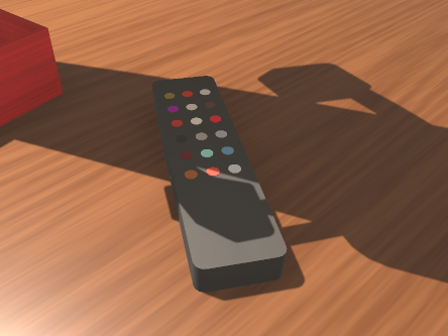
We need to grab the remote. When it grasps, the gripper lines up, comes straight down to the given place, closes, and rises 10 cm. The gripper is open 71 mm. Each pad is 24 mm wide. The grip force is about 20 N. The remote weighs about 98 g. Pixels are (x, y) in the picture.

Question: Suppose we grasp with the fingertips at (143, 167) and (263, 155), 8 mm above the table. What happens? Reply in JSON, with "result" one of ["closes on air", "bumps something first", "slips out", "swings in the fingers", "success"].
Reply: {"result": "success"}
